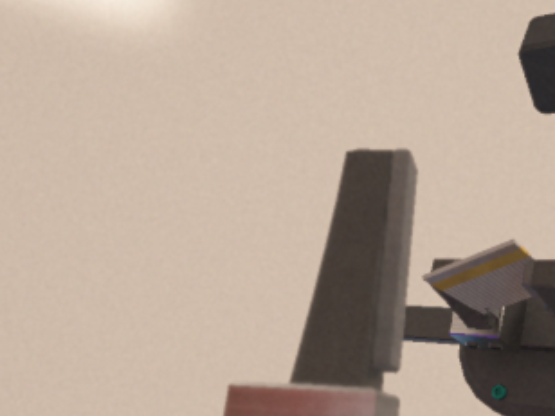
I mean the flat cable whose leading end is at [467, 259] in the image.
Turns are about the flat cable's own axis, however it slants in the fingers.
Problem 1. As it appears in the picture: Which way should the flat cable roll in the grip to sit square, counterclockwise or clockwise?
Clockwise
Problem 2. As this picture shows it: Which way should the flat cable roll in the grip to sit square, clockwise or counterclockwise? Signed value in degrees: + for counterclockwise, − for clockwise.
-22
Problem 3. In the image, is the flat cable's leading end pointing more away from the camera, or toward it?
Toward
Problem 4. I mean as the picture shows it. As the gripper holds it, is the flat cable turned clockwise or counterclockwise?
Counterclockwise
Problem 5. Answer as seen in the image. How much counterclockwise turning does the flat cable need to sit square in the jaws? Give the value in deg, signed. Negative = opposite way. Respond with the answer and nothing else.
-22
